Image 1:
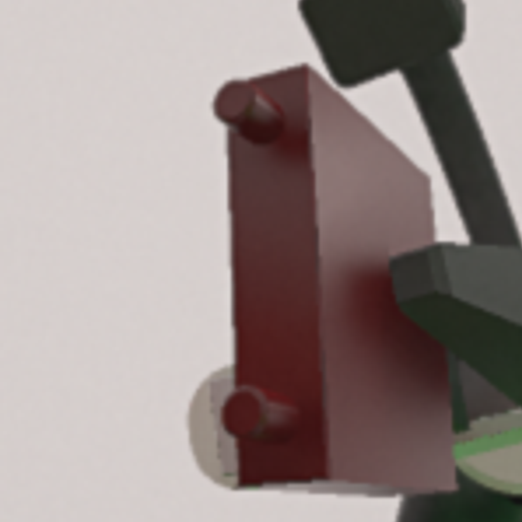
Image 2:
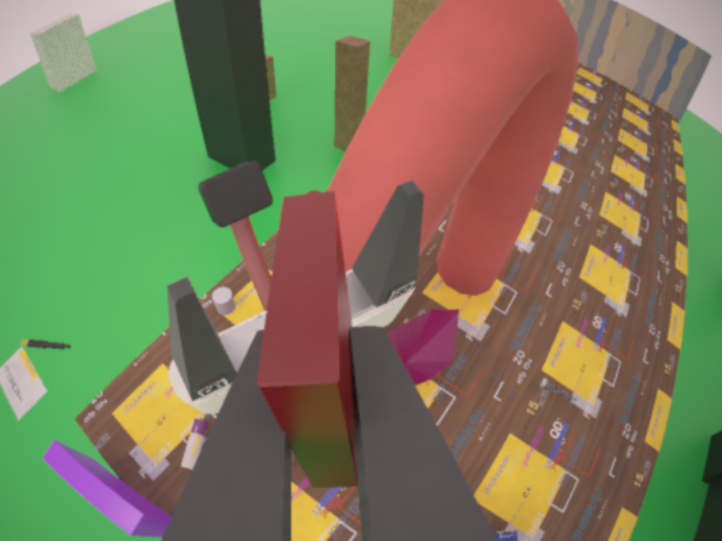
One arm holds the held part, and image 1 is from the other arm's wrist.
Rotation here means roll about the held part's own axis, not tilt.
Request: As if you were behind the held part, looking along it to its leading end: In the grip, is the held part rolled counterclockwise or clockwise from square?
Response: counterclockwise
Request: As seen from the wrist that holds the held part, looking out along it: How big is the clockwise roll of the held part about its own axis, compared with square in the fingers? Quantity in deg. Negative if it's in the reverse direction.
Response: -7
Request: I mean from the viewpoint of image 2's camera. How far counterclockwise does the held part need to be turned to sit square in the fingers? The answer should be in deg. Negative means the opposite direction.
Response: -7
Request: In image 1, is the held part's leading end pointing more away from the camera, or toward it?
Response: toward
